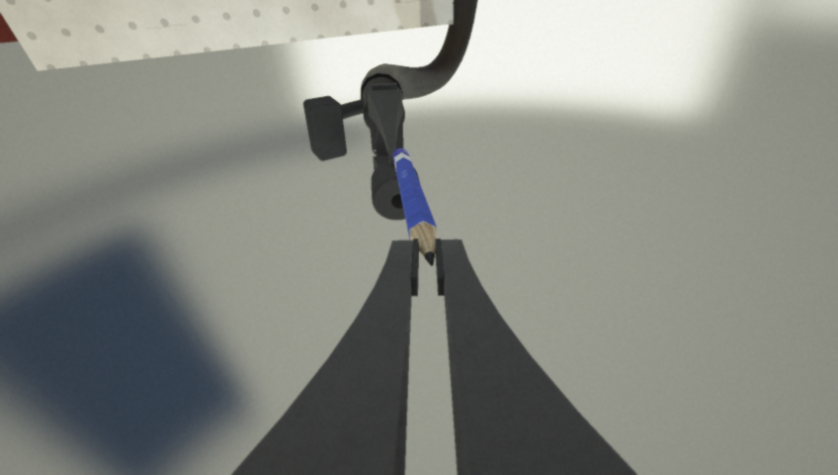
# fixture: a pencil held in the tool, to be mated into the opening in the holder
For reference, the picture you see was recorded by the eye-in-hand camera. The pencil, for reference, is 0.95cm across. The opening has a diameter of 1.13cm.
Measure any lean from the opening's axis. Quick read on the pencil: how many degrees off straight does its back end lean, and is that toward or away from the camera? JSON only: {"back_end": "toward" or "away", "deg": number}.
{"back_end": "toward", "deg": 14}
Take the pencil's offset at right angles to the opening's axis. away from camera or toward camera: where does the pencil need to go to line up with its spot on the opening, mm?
away from camera, 36.4 mm
